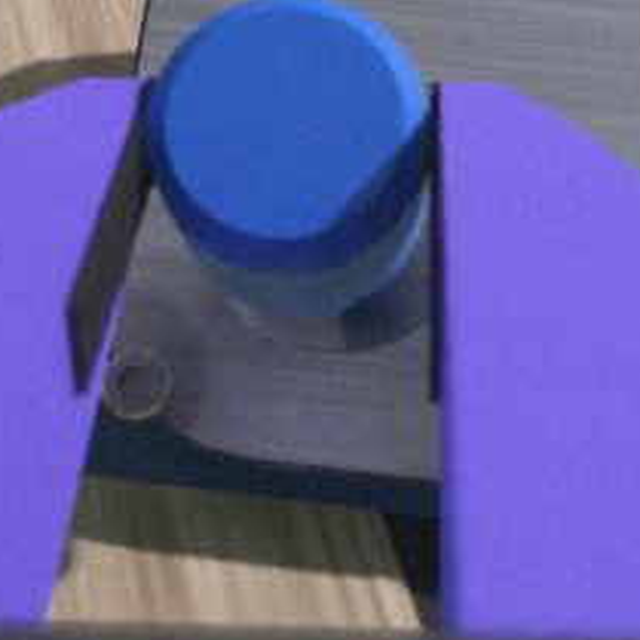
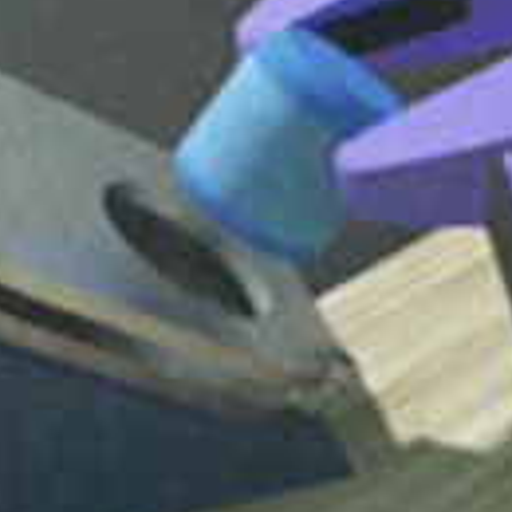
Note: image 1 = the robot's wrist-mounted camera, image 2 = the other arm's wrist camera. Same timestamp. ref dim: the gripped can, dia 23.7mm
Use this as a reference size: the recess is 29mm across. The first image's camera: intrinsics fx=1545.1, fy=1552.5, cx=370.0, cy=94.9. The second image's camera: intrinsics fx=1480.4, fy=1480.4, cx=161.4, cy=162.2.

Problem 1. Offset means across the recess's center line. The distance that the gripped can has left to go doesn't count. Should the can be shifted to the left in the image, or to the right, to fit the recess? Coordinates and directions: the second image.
It should be shifted to the left.
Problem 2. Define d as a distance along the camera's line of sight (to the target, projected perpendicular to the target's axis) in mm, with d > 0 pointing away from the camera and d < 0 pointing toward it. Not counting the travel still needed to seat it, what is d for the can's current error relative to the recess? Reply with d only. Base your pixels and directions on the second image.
-1
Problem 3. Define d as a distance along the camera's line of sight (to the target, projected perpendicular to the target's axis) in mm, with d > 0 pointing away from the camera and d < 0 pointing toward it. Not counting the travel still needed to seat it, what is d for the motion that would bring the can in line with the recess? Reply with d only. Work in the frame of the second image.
1
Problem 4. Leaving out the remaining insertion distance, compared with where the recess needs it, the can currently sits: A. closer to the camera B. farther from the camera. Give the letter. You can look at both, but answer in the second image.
A
